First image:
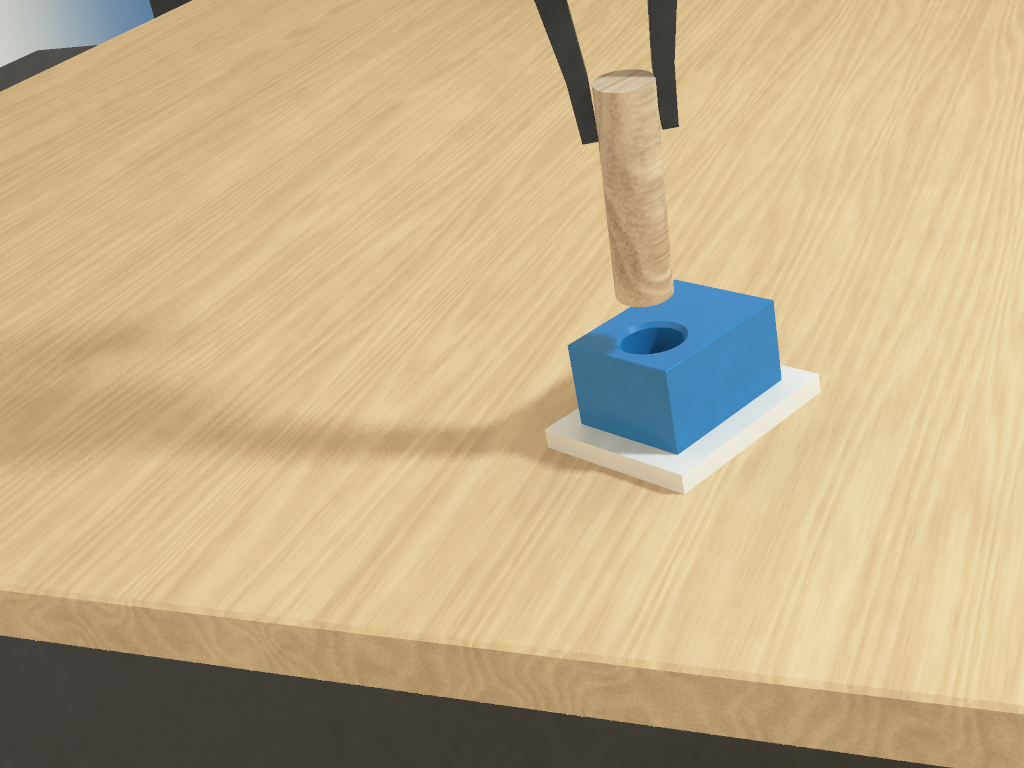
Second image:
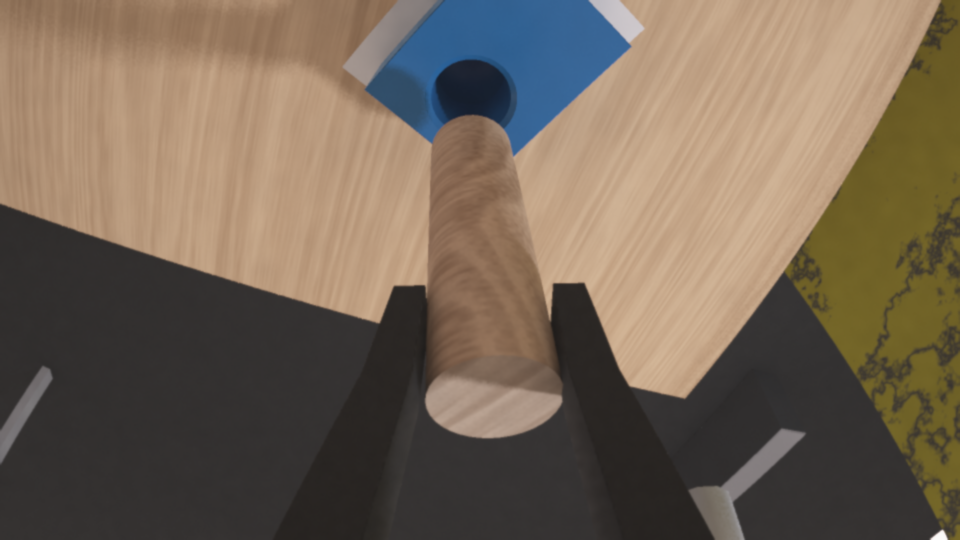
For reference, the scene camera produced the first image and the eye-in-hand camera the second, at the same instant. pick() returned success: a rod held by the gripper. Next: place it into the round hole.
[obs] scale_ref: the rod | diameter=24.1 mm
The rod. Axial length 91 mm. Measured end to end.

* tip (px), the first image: [644, 292]
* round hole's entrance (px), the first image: [651, 337]
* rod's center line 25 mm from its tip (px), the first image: [639, 238]
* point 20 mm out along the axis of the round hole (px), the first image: [645, 294]
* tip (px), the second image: [471, 151]
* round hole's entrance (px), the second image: [470, 99]
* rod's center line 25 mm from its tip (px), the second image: [475, 194]
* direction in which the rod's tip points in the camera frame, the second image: [-0.06, -0.64, 0.77]
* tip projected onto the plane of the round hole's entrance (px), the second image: [471, 123]
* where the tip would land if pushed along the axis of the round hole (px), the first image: [652, 346]
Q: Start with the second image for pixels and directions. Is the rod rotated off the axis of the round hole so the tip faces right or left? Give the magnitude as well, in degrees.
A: 2° left
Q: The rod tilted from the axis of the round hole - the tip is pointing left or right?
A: left
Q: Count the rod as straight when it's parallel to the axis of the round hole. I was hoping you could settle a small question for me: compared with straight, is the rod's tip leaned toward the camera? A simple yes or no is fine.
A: Yes
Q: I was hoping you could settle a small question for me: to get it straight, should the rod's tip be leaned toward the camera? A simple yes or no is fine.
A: No
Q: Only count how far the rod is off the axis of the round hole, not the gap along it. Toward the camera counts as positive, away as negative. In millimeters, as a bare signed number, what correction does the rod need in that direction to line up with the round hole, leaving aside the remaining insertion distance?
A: 8.9
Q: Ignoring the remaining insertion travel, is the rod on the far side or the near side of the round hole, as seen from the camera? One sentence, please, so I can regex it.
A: It is on the far side.
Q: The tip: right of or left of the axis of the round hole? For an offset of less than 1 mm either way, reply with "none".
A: none
